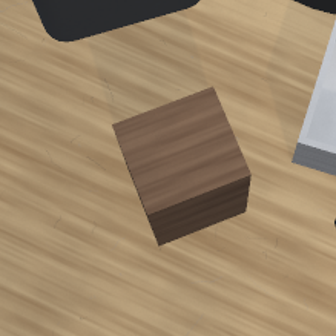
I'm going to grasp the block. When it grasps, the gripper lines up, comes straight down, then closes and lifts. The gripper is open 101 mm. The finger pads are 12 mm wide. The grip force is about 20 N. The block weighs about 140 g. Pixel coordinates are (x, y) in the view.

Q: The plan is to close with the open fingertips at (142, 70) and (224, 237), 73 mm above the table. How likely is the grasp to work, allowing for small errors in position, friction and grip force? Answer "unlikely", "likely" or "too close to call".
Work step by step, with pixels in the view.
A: Way in: clear.
The fingers overlap it by 8 mm from their tips.
Width at the pads: 52 mm
Once gripped, the pads press on it head-on.
Weight: about 140 g
Center of mass: (184, 171), 1 mm horizontally from the middle of where it's gripped
The pads can hold that.
Answer: likely
